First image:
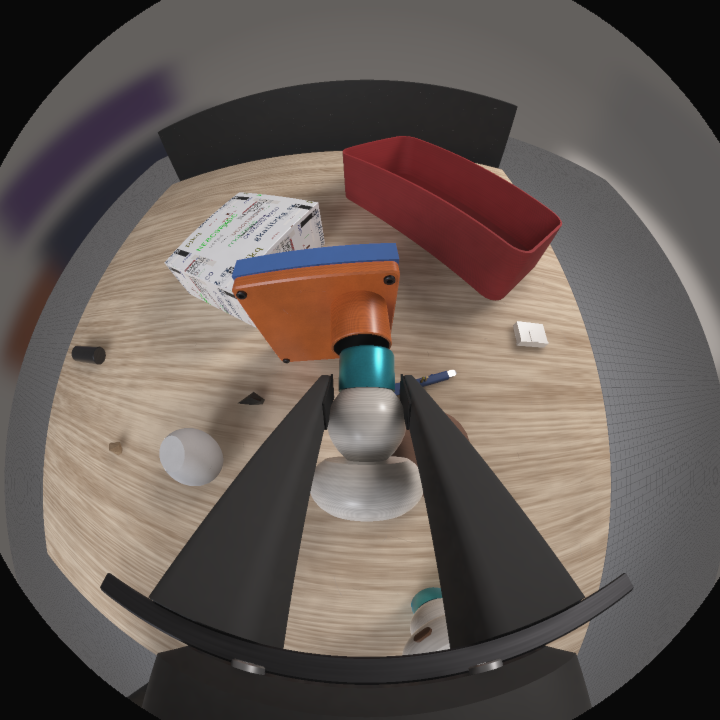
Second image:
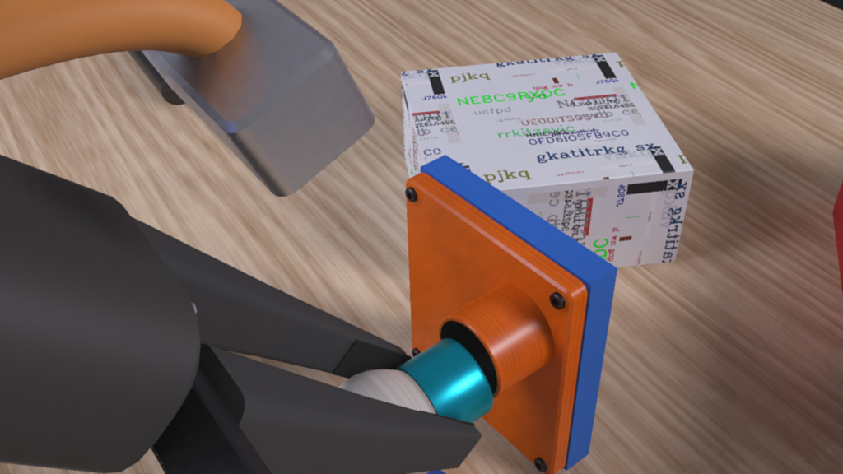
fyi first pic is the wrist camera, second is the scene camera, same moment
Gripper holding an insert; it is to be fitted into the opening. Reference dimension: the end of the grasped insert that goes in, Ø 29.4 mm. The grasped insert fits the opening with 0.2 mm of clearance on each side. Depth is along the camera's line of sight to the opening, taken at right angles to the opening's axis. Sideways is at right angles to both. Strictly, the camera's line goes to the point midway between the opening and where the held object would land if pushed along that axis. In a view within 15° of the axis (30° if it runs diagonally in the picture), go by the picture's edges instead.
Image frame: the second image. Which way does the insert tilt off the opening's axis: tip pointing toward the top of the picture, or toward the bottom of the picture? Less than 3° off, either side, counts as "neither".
neither

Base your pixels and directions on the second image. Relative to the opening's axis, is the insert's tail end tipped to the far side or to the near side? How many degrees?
Far side, 9°

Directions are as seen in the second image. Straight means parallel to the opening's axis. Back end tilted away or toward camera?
away
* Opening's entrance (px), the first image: (361, 347)
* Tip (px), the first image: (366, 353)
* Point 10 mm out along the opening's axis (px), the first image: (362, 365)
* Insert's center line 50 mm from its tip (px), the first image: (366, 448)
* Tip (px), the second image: (468, 373)
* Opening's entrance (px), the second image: (468, 358)
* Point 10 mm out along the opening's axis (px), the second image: (445, 372)
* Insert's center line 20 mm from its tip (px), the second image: (421, 404)
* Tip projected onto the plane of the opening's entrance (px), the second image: (472, 370)
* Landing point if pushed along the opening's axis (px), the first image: (366, 350)

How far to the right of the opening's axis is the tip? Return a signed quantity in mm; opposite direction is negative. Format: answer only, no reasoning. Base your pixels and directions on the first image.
3

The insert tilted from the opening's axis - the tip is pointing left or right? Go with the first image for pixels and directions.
Right

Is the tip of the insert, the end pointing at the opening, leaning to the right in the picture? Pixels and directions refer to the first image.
Yes

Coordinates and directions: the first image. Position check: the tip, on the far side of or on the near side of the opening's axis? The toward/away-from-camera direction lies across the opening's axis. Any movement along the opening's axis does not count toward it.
Far side

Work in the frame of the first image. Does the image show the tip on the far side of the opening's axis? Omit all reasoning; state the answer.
Yes
